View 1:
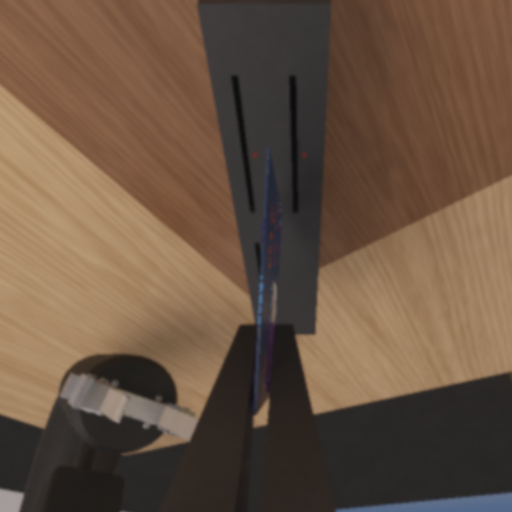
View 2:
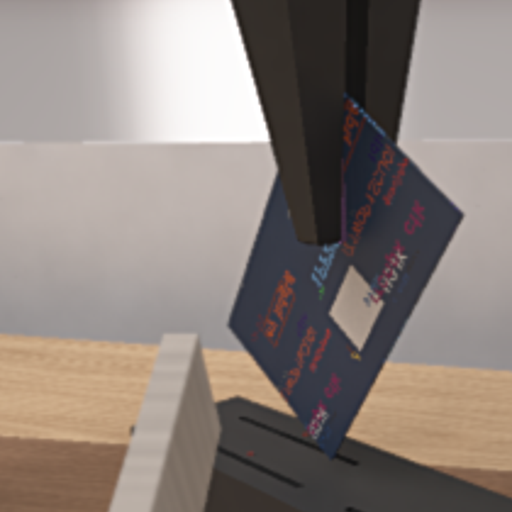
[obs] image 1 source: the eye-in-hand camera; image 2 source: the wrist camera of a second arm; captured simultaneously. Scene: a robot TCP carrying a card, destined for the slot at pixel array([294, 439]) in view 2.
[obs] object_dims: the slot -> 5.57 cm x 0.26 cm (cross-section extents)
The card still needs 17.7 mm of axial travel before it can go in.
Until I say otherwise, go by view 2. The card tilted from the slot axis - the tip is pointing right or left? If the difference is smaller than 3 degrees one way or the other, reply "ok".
left
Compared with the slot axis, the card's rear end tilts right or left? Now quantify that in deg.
right, 18 degrees
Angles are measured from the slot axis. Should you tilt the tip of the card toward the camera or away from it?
toward
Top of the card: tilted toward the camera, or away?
Toward
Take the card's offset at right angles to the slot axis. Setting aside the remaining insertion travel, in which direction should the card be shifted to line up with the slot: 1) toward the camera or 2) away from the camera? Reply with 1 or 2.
2
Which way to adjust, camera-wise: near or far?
Far.
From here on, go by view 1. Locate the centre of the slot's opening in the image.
(294,154)
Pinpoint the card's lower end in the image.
(275,184)
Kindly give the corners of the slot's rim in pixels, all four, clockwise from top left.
(289,75), (296,75), (298,212), (292,212)
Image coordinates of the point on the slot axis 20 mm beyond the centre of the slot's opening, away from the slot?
(293,182)
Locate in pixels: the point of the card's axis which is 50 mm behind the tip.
(269,311)
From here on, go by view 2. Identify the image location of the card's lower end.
(277,390)
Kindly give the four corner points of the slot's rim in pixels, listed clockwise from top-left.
(237,418), (243,416), (361,463), (354,465)
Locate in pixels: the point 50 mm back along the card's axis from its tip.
(332,259)
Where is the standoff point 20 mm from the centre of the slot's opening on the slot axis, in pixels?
(291,375)
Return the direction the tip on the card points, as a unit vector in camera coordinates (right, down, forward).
[-0.35, 0.62, 0.70]
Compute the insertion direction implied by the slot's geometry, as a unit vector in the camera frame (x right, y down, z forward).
[0.02, 0.94, 0.34]
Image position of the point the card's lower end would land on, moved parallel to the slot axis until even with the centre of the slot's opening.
(281,447)
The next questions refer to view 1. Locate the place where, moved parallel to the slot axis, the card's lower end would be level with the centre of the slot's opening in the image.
(277,160)
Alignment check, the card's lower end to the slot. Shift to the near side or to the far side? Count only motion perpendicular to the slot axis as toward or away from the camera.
near side
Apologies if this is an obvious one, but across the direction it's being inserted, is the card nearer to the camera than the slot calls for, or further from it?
further
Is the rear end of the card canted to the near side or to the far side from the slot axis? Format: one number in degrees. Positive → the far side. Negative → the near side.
35
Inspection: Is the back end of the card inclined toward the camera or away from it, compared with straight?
The back end is inclined 35° away from the camera.
